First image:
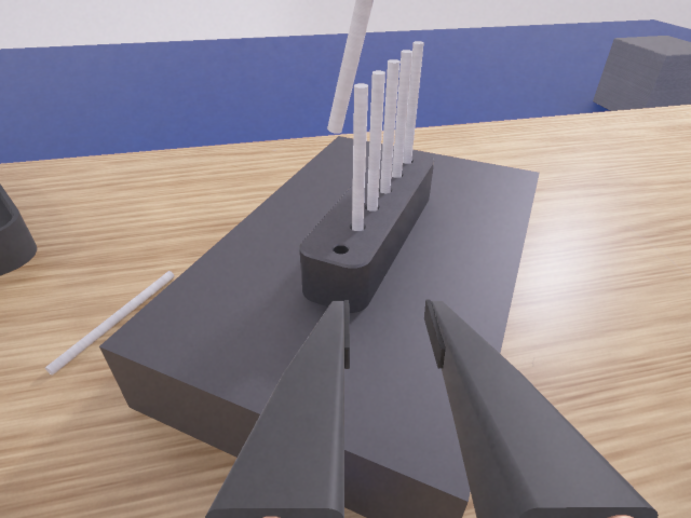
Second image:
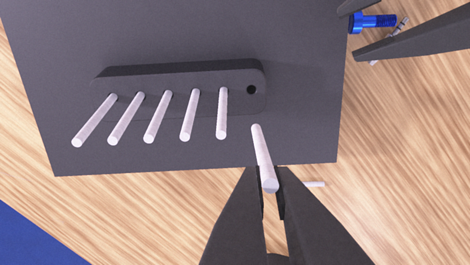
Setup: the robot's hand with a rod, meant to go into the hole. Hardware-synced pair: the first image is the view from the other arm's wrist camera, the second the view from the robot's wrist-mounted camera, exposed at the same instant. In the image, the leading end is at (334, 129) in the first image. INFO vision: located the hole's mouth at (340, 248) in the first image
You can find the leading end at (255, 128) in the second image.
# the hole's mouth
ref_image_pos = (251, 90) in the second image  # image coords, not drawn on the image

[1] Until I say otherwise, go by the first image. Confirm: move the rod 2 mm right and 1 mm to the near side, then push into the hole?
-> Not yet. Tilt the rod's tail end 12.6 degrees left and 6.2 degrees to the far side, pivoting on its leading end. Then make that move, and push it straight in.
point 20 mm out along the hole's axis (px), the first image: (340, 199)
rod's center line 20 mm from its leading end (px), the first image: (350, 61)
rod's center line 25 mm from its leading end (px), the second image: (259, 142)
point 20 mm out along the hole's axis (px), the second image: (253, 104)
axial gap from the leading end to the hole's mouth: 43 mm
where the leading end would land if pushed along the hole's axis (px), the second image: (251, 93)
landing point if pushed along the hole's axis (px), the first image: (335, 246)

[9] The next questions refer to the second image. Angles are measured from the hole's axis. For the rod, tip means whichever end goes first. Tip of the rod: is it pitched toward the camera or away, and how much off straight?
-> Away, 13.9°

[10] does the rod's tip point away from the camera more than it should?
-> yes

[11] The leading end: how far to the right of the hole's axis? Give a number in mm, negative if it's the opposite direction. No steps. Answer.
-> 0
